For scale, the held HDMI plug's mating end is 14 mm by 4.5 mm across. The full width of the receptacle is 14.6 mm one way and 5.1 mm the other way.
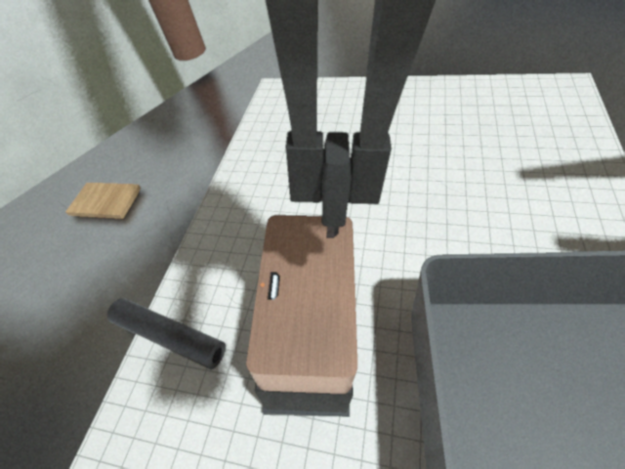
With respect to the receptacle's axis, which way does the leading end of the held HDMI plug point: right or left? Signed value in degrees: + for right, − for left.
0

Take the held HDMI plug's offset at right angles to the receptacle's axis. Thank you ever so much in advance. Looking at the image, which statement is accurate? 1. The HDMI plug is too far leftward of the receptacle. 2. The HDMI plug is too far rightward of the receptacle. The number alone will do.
2

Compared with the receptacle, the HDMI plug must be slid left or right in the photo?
Left

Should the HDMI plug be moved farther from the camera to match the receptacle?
No

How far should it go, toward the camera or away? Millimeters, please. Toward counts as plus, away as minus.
+2 mm
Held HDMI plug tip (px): x=332, y=223
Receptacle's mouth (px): x=274, y=285
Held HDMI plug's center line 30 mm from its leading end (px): x=336, y=163
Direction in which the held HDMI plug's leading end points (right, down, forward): [0.00, 0.59, 0.81]
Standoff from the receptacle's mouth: 42 mm
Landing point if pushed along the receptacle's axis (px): x=329, y=277
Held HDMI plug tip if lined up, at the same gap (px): x=262, y=232
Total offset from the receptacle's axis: 26 mm
